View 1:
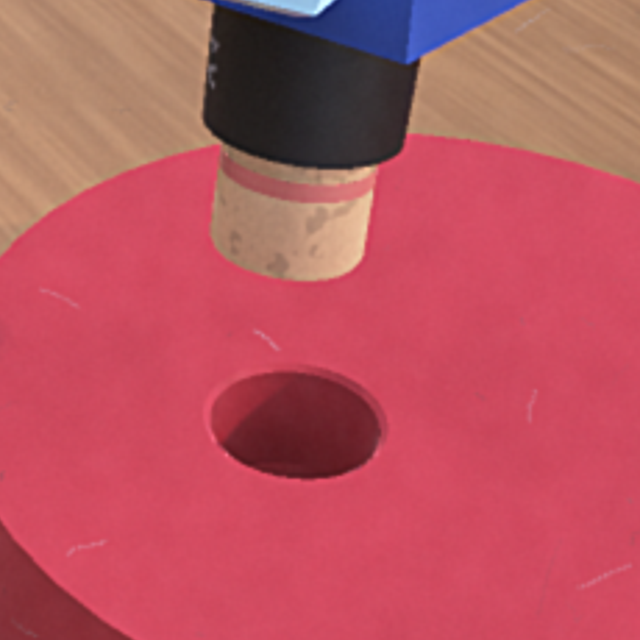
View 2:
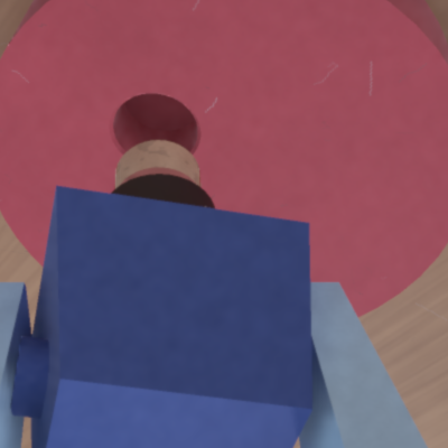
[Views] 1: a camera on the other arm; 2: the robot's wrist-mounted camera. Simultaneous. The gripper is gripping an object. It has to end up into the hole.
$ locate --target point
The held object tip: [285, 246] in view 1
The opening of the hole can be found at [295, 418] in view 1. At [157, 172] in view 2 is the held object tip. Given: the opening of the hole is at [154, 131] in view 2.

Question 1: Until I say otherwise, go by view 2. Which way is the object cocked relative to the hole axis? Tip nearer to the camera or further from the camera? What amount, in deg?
1° further

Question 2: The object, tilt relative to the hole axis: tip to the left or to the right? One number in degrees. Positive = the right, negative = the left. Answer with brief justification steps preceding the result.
Tip at [157, 172]
50 mm back along its center line: [161, 378]
If it were straight, that would be at [113, 376]
The difference has a component of 47.8 px to the right
At about 6.7 px/mm, that's 47.8 / 6.7 = 7.1 mm
Its back end leans asin(7.1 / 50) = 8° that way, so its tip points to the left
So: -8

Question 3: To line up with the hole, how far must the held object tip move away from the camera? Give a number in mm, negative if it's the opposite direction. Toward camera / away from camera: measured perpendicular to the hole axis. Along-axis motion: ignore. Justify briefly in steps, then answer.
View 2: tip at [157, 172], hole at [154, 131]
View 1: tip at [285, 246], hole at [295, 418]
Let g be the gap along the axis, d the offset away from view 2's camera, and s the offset to the right in view 2
s ≈ 2.5 mm
In view 2 it looks 7.7 mm out along the axis: 0.58 g + 0.81 d - 0.01 s = 7.7
In view 1 it looks 18.1 mm out along the axis: 0.79 g - 0.28 d + 0.55 s = 18.1
Solving: g = 19.6 mm, d = -4.5 mm
So: 4.5

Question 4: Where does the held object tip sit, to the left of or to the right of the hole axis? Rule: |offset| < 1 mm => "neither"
Right
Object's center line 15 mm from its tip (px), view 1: [304, 118]
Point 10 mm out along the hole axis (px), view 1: [303, 345]
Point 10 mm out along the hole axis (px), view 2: [148, 158]
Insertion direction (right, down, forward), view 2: [0.14, -0.59, 0.79]
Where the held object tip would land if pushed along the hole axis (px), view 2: [169, 117]
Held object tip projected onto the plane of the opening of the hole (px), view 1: [271, 392]

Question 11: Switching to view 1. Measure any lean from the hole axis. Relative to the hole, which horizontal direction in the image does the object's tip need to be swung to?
Right

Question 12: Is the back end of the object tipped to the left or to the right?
right
